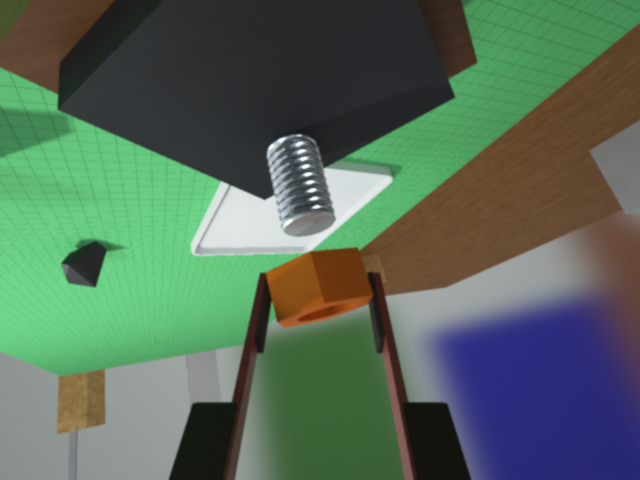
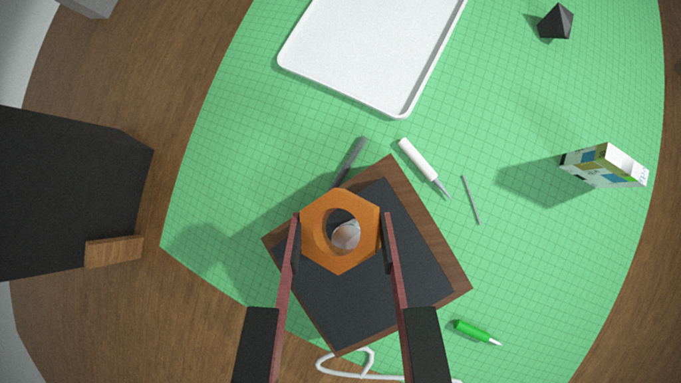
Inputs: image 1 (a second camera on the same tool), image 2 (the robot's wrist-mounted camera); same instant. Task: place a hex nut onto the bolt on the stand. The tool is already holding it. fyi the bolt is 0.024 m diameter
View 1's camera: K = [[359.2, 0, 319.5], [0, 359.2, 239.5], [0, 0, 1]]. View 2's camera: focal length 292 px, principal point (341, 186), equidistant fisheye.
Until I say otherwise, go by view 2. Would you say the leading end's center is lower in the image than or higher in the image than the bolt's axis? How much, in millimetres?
10.7 mm higher
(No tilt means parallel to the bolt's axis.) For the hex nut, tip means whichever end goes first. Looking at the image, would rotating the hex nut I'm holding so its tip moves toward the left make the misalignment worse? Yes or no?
No
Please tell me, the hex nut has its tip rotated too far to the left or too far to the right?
Too far to the right.
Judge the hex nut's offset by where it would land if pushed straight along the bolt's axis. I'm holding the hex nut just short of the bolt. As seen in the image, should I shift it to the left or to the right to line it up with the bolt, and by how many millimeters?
To the left, 1.5 mm
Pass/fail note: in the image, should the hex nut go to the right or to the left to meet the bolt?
To the left
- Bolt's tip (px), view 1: (309, 226)
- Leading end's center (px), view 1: (313, 266)
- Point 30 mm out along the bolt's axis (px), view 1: (325, 295)
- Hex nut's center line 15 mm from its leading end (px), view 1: (322, 300)
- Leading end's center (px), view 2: (346, 227)
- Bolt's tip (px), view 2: (348, 242)
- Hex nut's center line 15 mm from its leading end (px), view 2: (339, 231)
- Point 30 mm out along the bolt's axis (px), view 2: (337, 251)
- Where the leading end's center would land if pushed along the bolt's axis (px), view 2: (350, 225)
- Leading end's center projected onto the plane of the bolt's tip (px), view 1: (306, 236)
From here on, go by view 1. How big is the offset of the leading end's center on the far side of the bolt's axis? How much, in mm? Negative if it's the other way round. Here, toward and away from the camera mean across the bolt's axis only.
10.6
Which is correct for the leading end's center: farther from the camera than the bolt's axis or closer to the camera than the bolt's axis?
Farther
